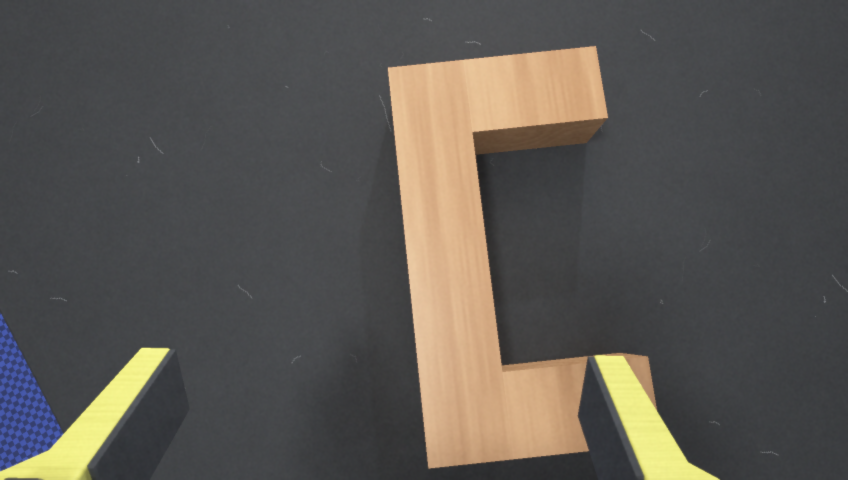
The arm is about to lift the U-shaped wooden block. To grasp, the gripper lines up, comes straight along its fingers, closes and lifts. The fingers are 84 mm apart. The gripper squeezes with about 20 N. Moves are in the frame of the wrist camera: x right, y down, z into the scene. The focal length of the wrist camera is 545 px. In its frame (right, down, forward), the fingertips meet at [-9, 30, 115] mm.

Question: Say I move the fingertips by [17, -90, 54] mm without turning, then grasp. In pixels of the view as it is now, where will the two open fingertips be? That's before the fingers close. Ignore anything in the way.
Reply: [316, 44] and [587, 46]

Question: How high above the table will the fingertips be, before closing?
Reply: 61 mm

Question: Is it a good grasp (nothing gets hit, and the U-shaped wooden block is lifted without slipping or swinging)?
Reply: No.
